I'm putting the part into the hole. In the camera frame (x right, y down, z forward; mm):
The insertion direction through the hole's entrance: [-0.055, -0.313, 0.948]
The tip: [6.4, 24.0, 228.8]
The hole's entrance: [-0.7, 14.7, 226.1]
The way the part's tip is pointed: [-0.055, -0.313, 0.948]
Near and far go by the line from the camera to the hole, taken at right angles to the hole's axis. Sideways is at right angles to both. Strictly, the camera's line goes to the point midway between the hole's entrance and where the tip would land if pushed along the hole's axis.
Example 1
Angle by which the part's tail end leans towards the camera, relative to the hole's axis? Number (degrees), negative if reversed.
0
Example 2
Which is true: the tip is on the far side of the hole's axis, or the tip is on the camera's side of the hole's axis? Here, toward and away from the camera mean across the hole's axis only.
far side
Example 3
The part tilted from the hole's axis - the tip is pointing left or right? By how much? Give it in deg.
0°
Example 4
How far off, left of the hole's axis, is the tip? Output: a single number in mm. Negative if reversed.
-5.5
